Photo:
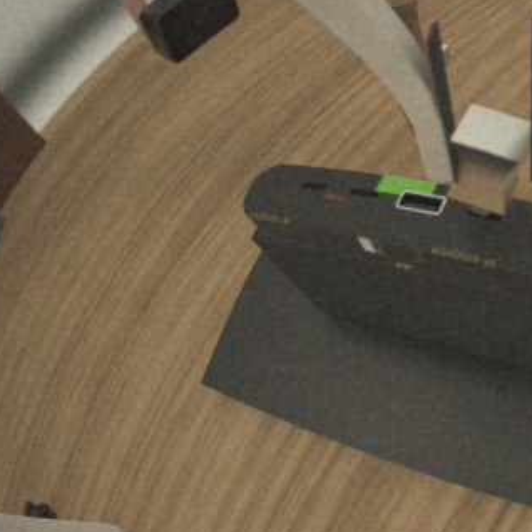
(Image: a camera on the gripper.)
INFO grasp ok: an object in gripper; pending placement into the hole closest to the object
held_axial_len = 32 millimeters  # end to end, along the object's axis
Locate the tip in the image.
(479, 212)
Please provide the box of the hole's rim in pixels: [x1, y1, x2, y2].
[466, 208, 502, 221]
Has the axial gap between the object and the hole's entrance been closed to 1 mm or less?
yes
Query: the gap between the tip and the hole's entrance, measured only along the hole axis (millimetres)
1
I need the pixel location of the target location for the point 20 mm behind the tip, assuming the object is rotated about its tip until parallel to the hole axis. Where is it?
(471, 162)
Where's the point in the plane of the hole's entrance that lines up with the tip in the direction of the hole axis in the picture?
(479, 214)
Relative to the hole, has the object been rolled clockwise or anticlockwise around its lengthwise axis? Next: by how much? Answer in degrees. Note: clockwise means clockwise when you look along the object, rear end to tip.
0.1° clockwise
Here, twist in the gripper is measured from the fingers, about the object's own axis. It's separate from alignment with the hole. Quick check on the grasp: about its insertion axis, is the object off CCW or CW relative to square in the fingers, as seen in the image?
CW
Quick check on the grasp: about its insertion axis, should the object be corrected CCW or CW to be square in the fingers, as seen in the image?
CCW
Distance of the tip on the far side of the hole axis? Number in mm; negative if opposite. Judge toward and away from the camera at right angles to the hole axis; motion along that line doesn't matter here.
1
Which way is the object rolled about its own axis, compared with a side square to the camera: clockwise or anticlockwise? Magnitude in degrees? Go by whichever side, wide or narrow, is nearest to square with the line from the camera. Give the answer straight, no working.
11.0° clockwise
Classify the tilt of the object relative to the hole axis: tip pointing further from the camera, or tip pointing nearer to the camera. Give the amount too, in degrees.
4.7° further
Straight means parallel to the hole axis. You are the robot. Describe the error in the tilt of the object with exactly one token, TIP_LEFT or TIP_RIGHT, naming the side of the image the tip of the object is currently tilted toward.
TIP_LEFT
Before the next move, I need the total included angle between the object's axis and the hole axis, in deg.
11.4
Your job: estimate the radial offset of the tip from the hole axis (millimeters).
1
